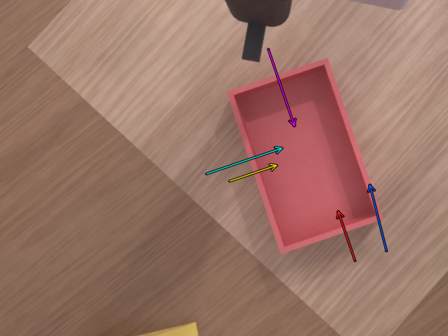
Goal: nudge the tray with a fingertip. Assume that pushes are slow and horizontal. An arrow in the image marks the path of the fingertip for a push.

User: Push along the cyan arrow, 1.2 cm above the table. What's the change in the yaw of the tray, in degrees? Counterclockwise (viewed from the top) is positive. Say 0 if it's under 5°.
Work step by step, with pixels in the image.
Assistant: The push goes from [206, 173] to [281, 148].
In the image, it goes mostly right.
The center of mass is at [304, 155].
The push's line passes above the center of mass.
Pushing right, above the center of mass, turns it clockwise.
Answer: -17
